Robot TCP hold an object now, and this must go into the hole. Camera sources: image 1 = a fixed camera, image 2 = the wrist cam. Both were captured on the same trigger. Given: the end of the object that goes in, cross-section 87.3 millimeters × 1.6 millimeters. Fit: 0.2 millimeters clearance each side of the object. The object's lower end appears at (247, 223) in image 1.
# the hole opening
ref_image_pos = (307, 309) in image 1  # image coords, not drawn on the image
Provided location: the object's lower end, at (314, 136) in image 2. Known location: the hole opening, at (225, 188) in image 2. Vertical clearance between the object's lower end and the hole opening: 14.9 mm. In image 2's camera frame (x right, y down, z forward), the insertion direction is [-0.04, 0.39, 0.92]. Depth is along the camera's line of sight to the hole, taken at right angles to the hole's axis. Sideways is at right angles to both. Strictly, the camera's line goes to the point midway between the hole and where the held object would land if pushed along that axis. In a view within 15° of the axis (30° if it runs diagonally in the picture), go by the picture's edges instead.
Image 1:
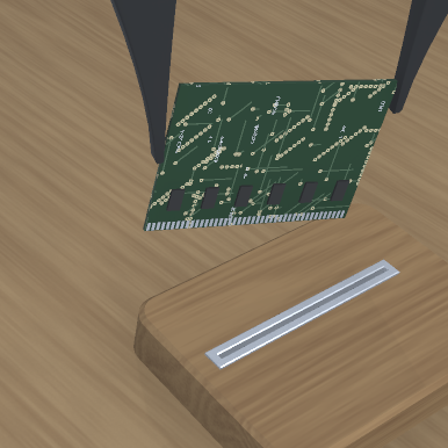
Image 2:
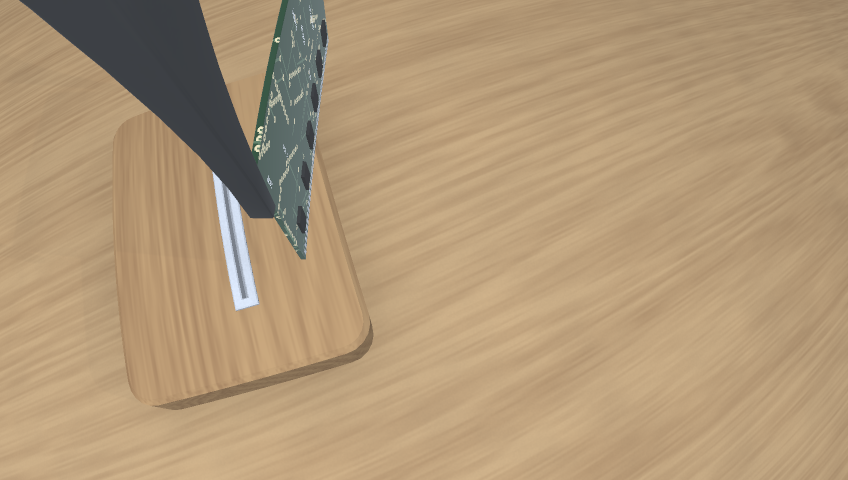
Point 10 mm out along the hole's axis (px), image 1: (313, 290)
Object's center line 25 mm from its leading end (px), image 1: (264, 171)
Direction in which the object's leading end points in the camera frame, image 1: [-0.15, 0.79, 0.60]
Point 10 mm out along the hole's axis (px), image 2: (216, 174)
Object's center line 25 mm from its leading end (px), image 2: (304, 96)
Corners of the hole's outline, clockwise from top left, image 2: (212, 106), (216, 105), (246, 292), (241, 293)
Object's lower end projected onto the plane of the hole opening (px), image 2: (320, 159)
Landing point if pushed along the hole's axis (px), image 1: (240, 251)

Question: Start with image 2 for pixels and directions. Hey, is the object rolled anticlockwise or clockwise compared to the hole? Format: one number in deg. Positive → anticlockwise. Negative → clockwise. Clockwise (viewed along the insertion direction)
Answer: -19

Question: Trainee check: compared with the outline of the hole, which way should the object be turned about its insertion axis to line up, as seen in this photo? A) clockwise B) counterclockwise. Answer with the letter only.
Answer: B

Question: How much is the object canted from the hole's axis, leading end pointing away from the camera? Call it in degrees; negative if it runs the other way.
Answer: 7

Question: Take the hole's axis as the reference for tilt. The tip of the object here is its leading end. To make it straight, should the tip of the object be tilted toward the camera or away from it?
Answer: The tip should be tilted 7° toward the camera.

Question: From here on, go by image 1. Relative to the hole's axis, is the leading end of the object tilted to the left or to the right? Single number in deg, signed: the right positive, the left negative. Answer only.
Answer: -4
